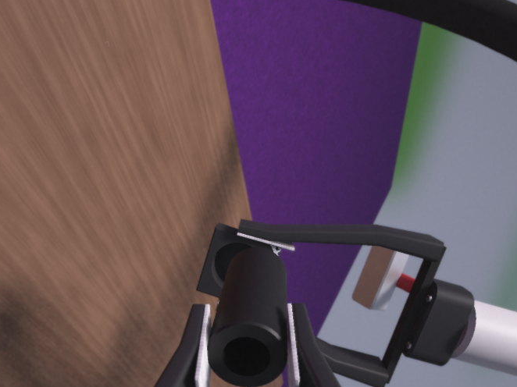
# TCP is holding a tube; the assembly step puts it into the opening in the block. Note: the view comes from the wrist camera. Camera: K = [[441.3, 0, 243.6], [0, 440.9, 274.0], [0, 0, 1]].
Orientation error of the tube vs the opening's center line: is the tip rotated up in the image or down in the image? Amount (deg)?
Up, 10 deg
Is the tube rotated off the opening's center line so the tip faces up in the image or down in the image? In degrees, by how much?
Up, 10 deg
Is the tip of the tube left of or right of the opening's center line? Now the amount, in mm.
Right, 16.2 mm
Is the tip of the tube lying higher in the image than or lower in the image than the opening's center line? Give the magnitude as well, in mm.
Higher, 13.9 mm
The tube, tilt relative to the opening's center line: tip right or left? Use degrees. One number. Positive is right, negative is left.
-1
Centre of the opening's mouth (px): (237, 268)
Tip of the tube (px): (256, 274)
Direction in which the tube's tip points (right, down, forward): [0.08, -0.44, 0.90]
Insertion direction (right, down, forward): [0.09, -0.27, 0.96]
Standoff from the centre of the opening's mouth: 62.9 mm
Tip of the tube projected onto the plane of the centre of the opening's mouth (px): (263, 247)
